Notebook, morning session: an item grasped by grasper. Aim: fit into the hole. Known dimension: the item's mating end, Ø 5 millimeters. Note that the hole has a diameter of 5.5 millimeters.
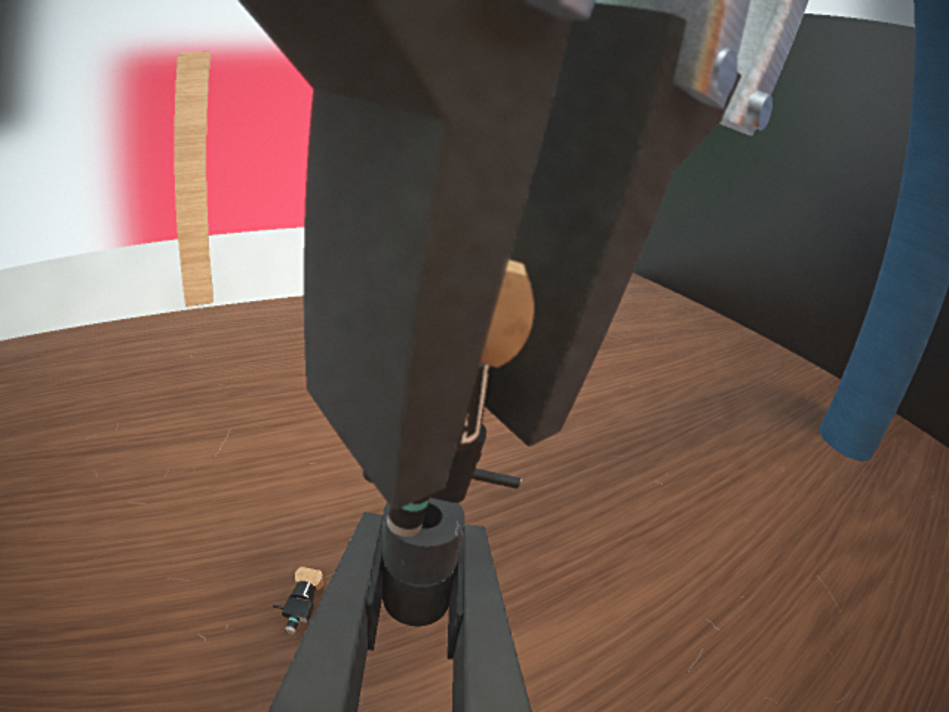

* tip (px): [404, 524]
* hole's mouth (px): [424, 515]
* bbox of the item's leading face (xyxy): [386, 511, 421, 537]
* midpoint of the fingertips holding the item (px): [436, 411]
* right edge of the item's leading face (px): [421, 527]
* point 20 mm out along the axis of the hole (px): [436, 404]
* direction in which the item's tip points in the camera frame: [-0.25, 0.86, 0.43]

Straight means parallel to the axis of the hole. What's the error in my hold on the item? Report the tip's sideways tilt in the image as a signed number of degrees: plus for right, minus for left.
-7°

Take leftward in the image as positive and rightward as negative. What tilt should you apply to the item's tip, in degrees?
-7°

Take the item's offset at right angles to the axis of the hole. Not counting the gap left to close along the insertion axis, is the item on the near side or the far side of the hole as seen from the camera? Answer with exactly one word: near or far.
near

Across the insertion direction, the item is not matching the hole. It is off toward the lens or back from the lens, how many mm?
Toward the lens, 3 mm.
